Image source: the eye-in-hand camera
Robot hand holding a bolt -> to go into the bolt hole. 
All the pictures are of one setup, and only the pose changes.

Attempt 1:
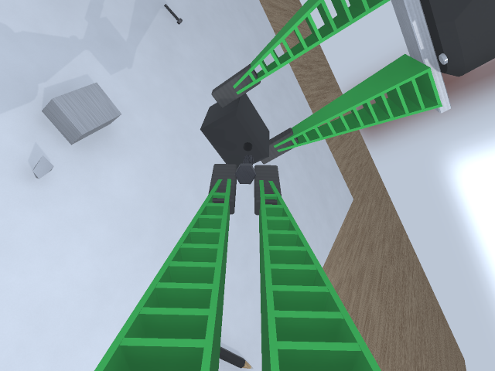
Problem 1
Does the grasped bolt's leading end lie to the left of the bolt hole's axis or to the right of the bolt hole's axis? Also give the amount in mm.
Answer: right, 1 mm
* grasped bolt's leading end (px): (248, 159)
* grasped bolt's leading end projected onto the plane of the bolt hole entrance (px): (250, 147)
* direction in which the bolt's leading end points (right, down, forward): [0.05, -0.29, 0.96]

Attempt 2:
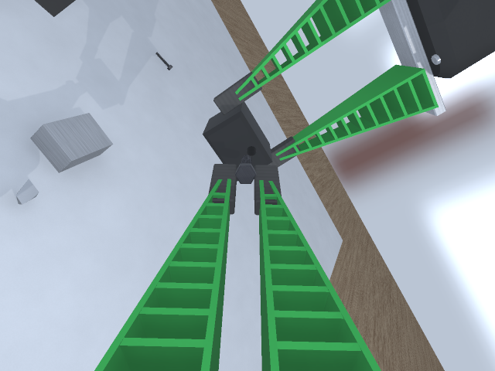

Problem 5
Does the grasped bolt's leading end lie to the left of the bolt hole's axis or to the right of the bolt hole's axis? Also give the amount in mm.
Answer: left, 3 mm
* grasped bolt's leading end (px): (246, 159)
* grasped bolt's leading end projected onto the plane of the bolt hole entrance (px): (246, 154)
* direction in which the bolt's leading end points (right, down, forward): [0.01, -0.28, 0.96]

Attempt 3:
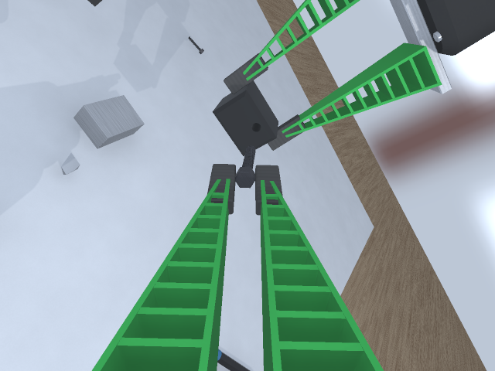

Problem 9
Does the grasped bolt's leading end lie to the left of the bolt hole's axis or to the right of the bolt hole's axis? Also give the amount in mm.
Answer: right, 1 mm
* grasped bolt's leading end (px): (251, 149)
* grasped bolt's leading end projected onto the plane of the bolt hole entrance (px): (256, 131)
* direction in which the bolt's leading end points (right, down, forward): [0.09, -0.50, 0.86]

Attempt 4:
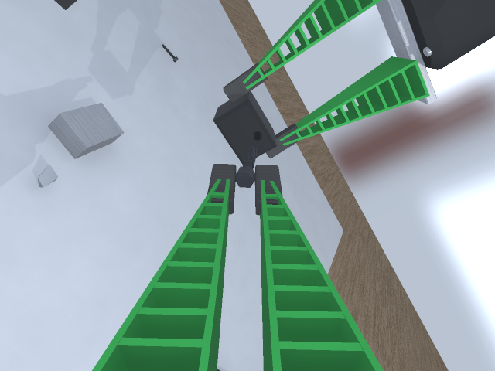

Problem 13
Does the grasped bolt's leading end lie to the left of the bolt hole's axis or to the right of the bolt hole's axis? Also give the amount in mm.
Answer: left, 3 mm
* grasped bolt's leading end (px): (252, 150)
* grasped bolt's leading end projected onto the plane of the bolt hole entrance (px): (252, 134)
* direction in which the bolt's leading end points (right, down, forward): [0.12, -0.48, 0.87]

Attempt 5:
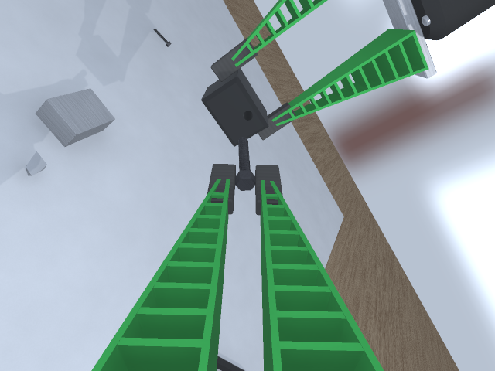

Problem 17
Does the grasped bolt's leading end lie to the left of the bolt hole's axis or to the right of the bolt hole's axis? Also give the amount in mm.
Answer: left, 2 mm
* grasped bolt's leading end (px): (243, 141)
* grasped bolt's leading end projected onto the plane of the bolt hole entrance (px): (243, 124)
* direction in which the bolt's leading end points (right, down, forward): [-0.04, -0.68, 0.73]

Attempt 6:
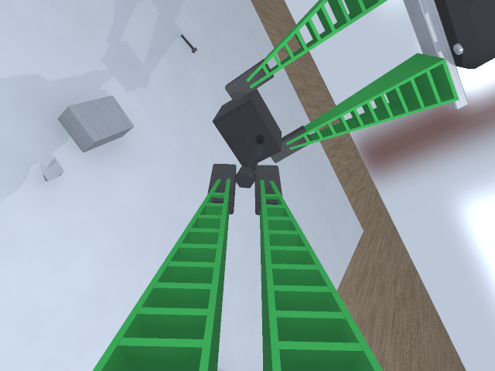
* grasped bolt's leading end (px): (258, 149)
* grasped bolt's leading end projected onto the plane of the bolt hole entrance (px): (259, 141)
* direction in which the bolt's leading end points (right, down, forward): [0.21, -0.49, 0.84]

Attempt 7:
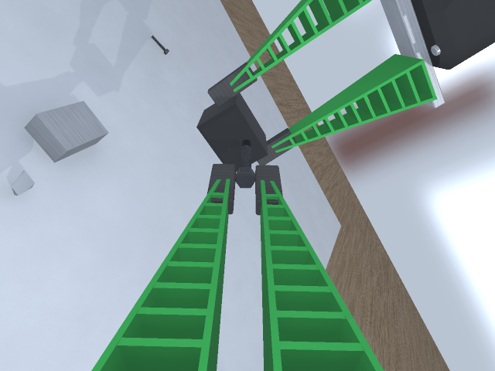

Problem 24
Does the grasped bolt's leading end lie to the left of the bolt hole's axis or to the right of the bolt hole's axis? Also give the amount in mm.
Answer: 0 mm
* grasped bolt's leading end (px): (246, 149)
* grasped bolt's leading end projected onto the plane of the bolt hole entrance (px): (246, 144)
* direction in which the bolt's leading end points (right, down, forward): [0.01, -0.51, 0.86]

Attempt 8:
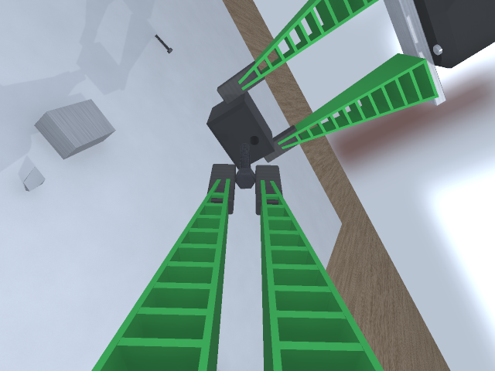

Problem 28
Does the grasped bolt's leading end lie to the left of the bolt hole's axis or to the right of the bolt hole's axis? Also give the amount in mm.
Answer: left, 5 mm
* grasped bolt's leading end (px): (244, 147)
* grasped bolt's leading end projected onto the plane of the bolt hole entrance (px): (245, 137)
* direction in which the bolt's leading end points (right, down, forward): [-0.01, -0.55, 0.83]
